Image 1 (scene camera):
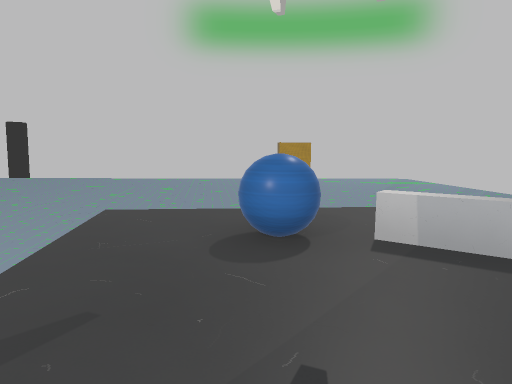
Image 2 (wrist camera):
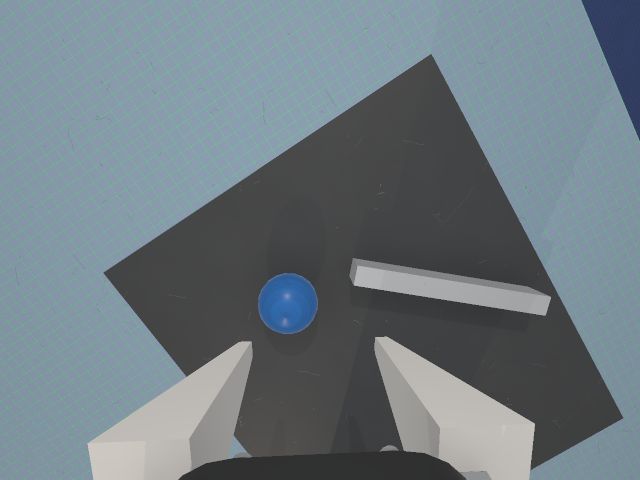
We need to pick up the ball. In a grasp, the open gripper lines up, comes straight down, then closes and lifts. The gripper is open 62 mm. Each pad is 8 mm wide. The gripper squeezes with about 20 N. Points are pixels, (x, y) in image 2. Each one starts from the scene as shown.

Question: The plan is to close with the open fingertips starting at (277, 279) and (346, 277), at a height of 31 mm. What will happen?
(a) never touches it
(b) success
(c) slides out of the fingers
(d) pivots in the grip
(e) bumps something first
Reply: e

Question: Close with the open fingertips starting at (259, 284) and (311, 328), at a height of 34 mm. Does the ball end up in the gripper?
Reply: Yes.

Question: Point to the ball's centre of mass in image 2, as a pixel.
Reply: (288, 303)

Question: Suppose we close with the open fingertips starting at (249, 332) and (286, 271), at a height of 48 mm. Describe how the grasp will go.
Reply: It slips out as the fingers close.

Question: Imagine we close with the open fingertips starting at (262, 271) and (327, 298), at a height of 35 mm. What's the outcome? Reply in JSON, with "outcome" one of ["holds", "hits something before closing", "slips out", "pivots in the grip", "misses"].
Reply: {"outcome": "slips out"}

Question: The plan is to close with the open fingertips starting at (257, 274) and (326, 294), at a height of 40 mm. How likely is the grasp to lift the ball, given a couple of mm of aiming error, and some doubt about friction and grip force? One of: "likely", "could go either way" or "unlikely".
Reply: unlikely

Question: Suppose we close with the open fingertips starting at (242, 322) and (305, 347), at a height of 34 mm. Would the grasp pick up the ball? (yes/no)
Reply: no

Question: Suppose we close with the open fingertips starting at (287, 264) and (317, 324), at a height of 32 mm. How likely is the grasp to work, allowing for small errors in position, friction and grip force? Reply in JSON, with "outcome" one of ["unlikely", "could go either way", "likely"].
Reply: {"outcome": "could go either way"}
